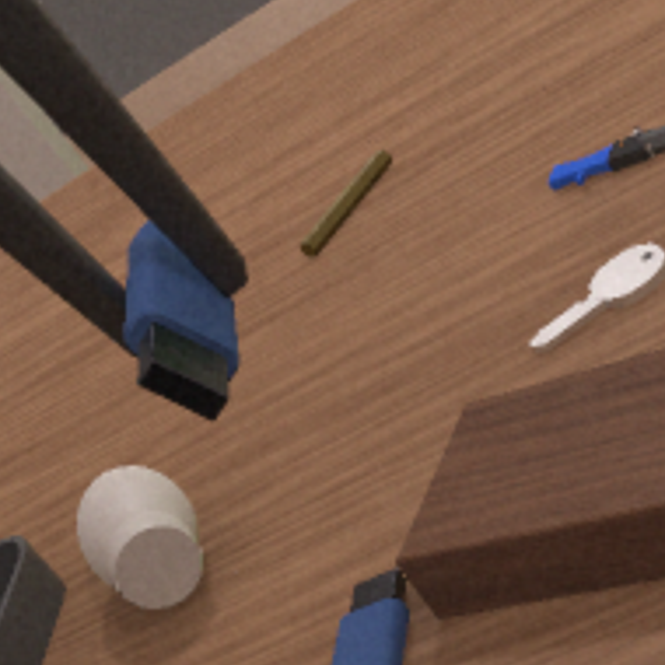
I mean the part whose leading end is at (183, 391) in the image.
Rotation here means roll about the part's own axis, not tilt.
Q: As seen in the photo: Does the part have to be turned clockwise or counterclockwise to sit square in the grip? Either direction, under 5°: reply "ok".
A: clockwise

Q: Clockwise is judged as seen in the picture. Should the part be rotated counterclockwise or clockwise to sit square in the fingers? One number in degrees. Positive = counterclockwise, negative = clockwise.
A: -21

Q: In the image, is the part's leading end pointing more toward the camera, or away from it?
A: toward
